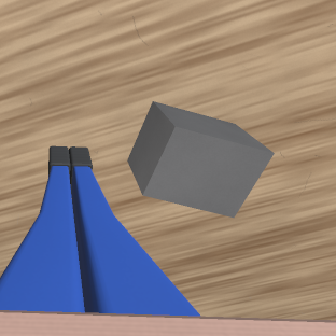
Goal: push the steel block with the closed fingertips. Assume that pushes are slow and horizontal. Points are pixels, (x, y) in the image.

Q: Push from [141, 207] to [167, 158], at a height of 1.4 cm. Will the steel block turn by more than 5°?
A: Yes.
